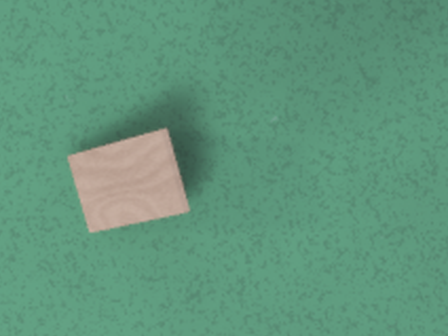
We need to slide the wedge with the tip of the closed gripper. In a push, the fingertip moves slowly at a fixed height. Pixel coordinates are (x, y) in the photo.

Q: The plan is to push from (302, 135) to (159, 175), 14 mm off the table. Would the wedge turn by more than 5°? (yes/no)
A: no
